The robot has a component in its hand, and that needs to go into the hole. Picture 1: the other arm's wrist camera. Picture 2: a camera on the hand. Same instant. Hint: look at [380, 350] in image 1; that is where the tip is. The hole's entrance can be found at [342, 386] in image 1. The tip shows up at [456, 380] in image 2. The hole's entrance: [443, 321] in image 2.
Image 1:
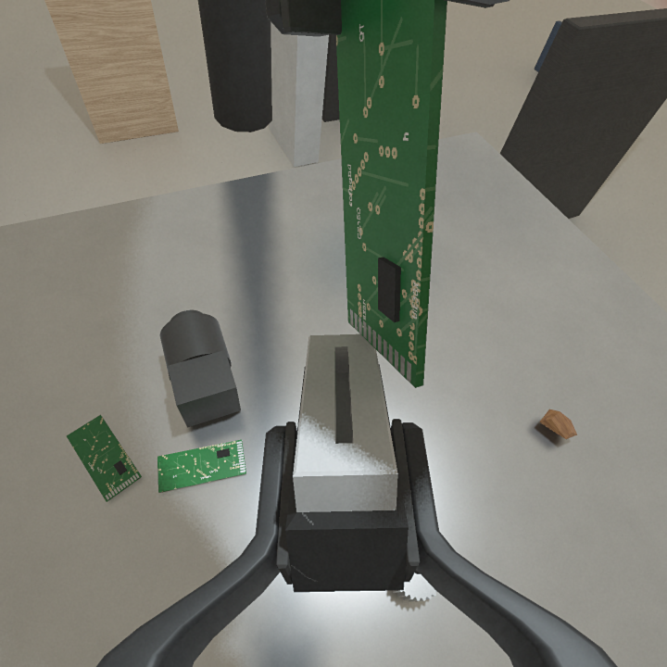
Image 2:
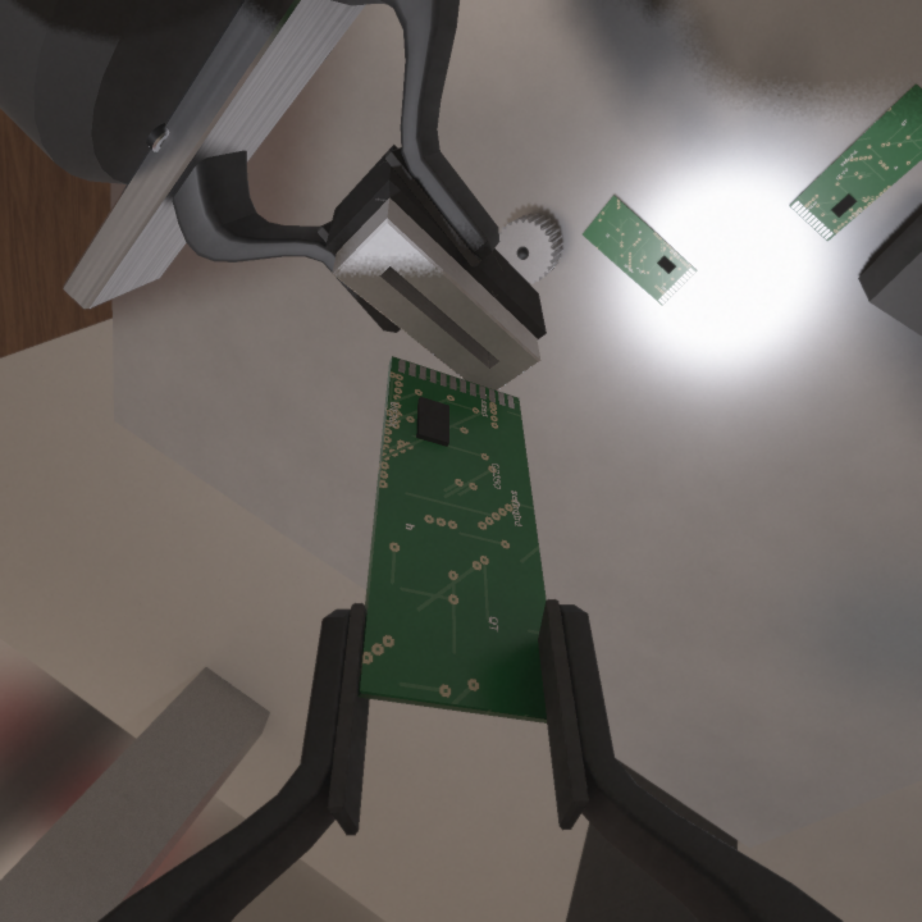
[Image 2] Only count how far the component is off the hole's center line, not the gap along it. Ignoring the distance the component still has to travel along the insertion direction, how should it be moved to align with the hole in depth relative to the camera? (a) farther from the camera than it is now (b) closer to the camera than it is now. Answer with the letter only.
b

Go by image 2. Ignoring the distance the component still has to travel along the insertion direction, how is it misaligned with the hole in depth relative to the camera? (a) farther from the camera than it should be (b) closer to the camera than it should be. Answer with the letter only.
a

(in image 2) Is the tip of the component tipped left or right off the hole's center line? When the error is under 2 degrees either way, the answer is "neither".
neither

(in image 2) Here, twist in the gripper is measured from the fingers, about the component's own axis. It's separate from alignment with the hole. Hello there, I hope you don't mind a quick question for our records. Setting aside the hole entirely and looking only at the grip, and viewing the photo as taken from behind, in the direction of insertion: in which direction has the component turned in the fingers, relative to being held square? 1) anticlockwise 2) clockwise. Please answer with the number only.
2

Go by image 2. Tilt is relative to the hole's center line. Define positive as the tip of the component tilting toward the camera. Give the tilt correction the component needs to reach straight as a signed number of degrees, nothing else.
2

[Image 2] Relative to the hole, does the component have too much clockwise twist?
No.

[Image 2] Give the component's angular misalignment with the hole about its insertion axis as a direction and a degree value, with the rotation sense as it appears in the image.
anticlockwise 23 deg
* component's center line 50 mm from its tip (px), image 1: [381, 23]
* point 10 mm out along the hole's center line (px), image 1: [341, 333]
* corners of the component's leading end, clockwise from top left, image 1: [348, 323], [354, 321], [423, 386], [415, 389]
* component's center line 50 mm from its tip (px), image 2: [462, 624]
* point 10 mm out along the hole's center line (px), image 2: [444, 358]
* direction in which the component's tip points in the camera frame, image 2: [-0.02, -0.73, 0.68]
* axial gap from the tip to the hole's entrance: 0.4 mm
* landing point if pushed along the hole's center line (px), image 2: [456, 378]
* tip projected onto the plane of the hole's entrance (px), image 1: [380, 352]
